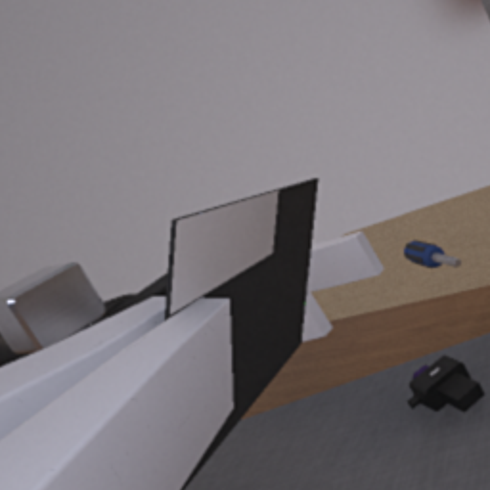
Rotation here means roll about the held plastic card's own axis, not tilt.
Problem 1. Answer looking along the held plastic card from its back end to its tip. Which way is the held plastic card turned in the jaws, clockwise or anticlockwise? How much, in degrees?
6° clockwise
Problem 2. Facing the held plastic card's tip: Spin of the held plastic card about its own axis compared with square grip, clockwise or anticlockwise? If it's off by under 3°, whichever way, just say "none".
Anticlockwise
